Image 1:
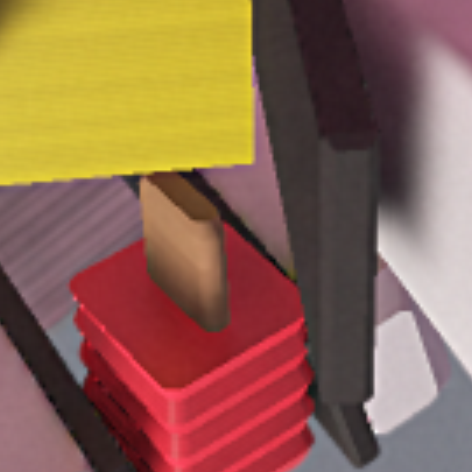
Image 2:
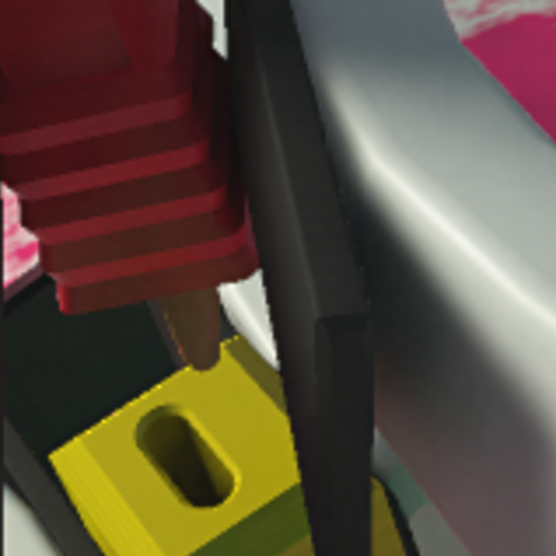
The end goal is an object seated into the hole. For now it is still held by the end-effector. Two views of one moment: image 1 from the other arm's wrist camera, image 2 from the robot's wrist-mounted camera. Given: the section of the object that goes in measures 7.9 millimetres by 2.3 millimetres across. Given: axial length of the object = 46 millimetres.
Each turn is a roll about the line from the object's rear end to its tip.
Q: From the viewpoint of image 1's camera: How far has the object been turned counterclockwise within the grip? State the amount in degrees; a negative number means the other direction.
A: +7
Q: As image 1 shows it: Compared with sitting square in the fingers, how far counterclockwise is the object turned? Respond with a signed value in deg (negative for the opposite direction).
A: +7
